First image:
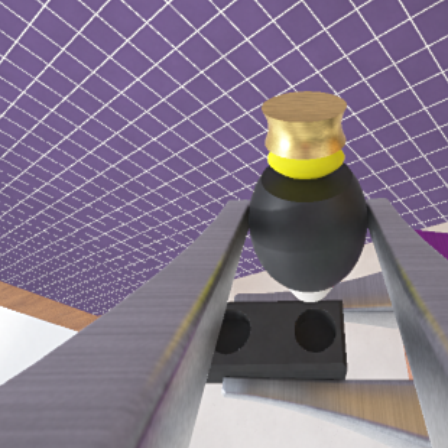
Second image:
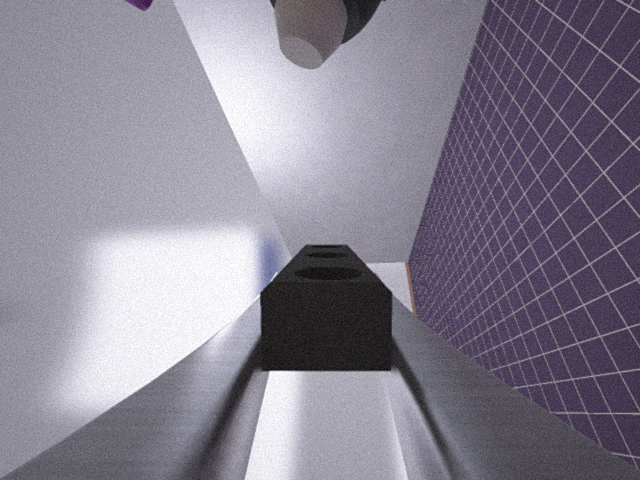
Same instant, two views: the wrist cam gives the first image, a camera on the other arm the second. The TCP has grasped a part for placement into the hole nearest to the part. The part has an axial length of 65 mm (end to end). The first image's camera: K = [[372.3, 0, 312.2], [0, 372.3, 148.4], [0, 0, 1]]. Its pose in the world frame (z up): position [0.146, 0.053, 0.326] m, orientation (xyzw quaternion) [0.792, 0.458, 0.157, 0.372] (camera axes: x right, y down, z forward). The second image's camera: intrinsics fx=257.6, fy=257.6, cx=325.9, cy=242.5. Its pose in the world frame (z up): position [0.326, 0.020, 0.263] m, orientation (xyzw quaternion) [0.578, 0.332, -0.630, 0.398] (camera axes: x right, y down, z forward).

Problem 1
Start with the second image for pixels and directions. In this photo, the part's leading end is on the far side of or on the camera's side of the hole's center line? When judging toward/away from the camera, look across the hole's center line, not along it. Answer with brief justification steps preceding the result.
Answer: The second image: tip at (301, 54), hole at (329, 272)
The first image: tip at (310, 287), hole at (315, 329)
Let g be the gap along the axis, d the offset away from the second image's camera, and s the offset to the right in the second image
s ≈ -7.7 mm
In the second image it looks 59.2 mm out along the axis: 0.98 g + 0.19 d + 0.01 s = 59.2
In the first image it looks -1.7 mm across the axis (right is positive): -1.0 d - 0.08 s = -1.7
Solving: g = 60.0 mm, d = 2.3 mm
So: far side
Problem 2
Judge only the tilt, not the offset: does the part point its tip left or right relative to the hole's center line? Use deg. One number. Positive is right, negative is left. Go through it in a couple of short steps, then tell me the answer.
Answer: Tip at (301, 54)
10 mm back along its center line: (311, 17)
If it were straight, that would be at (300, 15)
The difference has a component of 10.7 px right
At about 3.71 px/mm, that's 10.7 / 3.71 = 2.9 mm
Its back end leans asin(2.9 / 10) = 17° that way, so its tip points left
So: -17
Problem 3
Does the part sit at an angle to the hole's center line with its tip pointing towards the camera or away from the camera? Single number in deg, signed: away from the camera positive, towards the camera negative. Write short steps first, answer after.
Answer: Tip at (301, 54)
10 mm back along its center line: (311, 17)
If it were straight, that would be at (300, 15)
The difference has a component of 0.3 px away from the camera
At about 2.95 px/mm, that's 0.3 / 2.95 = 0.1 mm
Its back end leans asin(0.1 / 10) = 1° that way, so its tip points towards the camera
So: -1
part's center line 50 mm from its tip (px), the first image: (306, 156)
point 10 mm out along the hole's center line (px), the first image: (315, 320)
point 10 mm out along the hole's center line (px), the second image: (329, 237)
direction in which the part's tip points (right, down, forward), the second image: [-0.29, 0.96, 0.05]
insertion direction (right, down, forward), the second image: [0.00, 1.00, 0.08]
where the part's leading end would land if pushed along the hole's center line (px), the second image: (302, 270)
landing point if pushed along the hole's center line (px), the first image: (311, 347)
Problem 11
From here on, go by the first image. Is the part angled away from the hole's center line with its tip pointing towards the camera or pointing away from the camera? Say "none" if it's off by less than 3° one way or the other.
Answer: towards
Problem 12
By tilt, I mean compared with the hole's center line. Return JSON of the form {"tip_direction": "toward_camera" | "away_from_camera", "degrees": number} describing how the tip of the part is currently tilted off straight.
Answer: {"tip_direction": "toward_camera", "degrees": 17}
